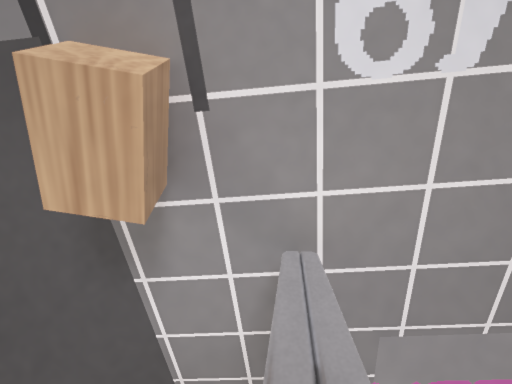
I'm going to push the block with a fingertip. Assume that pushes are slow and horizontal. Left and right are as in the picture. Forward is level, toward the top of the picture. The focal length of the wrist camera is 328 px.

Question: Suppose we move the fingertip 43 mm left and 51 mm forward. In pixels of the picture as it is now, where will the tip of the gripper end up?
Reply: [93, 57]

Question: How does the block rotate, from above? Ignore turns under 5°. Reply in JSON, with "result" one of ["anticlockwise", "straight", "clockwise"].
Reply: {"result": "anticlockwise"}
